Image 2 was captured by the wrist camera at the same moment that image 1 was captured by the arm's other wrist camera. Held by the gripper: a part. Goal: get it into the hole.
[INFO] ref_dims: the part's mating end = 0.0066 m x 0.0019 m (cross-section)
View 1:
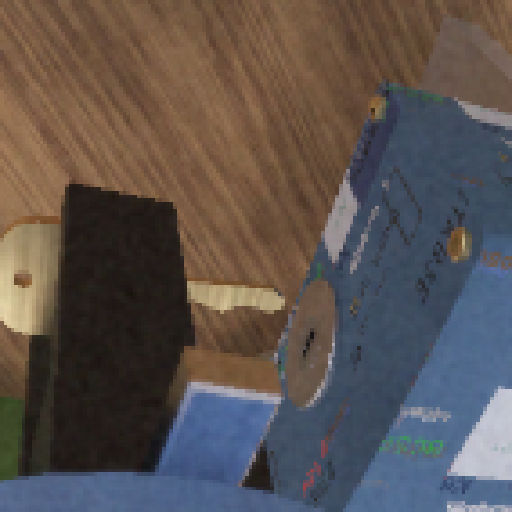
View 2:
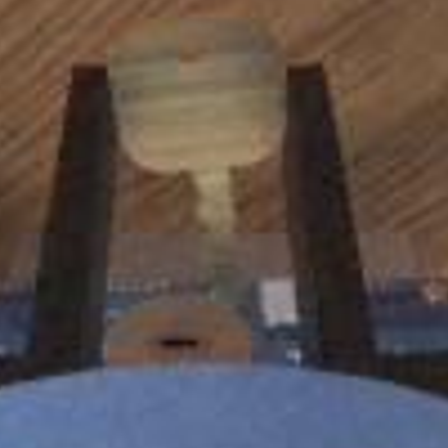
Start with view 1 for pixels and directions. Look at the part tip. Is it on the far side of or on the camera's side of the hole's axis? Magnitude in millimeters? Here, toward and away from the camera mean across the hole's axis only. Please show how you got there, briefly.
View 1: tip at (283, 302), hole at (308, 343)
View 2: tip at (227, 306), hole at (179, 342)
Let g be the gap along the axis, d the offset away from view 1's camera, and s the offset downward in view 1
s ≈ -7.7 mm
In view 1 it looks 6.6 mm out along the axis: 0.94 g + 0.35 d + 0.01 s = 6.6
In view 2 it looks 9.2 mm across the axis (right is positive): -0.51 d - 0.86 s = 9.2
Solving: g = 9.0 mm, d = -5.1 mm
So: Camera's side, 5.1 mm

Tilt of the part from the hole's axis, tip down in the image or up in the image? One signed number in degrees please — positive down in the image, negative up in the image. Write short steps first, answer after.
Tip at (283, 302)
50 mm back along its center line: (43, 277)
If it were straight, that would be at (46, 261)
The difference has a component of 16.8 px down in the image
At about 4.95 px/mm, that's 16.8 / 4.95 = 3.4 mm
Its back end leans asin(3.4 / 50) = 4° that way, so its tip points up in the image
So: -4

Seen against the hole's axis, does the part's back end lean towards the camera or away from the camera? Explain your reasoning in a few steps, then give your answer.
If it were straight, the part would be seen about 72° from end-on
It's seen about 76° from end-on
Its back end leans 76 - 72 = 4° away from the camera, so its tip points towards the camera
So: Away

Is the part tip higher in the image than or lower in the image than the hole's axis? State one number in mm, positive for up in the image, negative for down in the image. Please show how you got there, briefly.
Tip at (283, 302), hole at (308, 343)
Gap along the axis ≈ 9.0 mm
Pushed straight in, it lands at (322, 309)
Its miss has a component of 36.3 px up in the image
Scale that way ≈ 4.68 px/mm
Offset = 36.3 / 4.68 = 7.8 mm
So: 7.8
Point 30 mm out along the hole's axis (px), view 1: (175, 321)
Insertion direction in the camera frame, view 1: [0.98, 0.17, 0.09]
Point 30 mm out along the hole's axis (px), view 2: (173, 218)
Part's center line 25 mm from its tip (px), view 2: (212, 198)
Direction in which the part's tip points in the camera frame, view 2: [0.13, 0.86, 0.50]
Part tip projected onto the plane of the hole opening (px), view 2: (228, 341)

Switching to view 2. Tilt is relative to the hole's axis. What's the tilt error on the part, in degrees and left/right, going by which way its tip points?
5° right

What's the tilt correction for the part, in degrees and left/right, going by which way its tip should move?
5° left
